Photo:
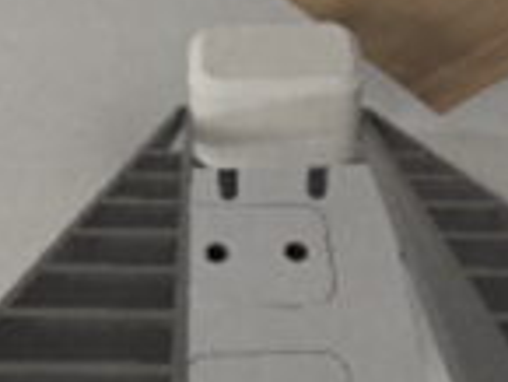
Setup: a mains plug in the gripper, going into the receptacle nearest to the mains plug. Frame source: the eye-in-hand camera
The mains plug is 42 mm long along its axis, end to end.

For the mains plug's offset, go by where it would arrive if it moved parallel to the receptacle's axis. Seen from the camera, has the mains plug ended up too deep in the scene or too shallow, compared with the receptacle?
Too shallow
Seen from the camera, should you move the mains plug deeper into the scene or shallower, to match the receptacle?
Deeper
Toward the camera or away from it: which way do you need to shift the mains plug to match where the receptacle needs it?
Away
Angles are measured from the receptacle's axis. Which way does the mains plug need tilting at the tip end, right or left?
Left
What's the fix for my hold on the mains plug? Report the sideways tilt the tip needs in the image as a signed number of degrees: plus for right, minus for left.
-3°
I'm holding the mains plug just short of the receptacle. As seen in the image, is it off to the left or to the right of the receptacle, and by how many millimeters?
To the right, 2.4 mm
